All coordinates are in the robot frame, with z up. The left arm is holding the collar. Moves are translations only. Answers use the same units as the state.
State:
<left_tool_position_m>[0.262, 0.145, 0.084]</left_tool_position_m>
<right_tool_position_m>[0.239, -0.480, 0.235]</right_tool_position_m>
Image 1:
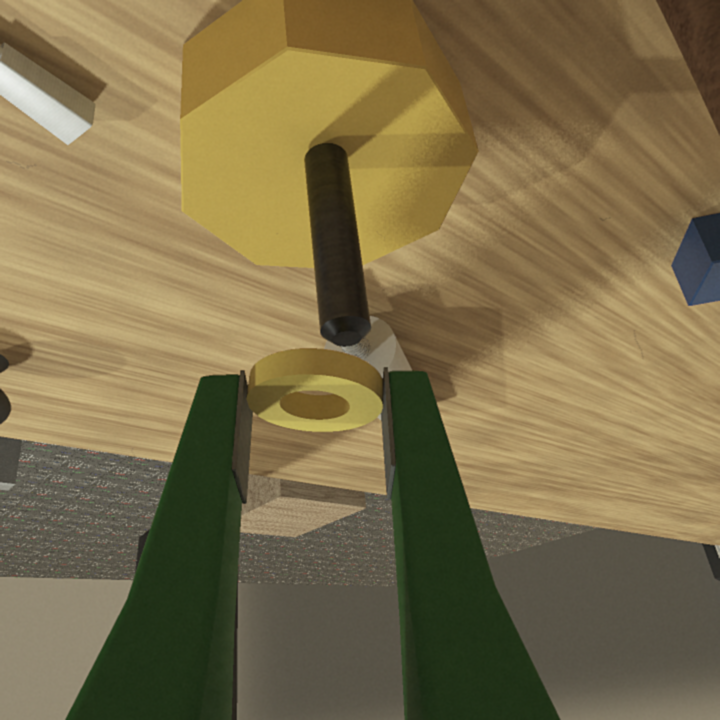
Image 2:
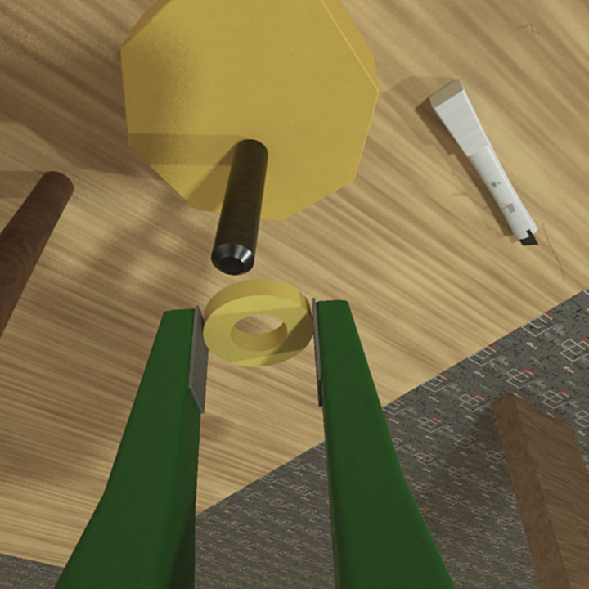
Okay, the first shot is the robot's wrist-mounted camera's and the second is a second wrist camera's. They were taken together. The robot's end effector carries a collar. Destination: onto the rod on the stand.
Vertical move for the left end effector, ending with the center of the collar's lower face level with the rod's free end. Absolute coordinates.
[0.262, 0.145, 0.074]
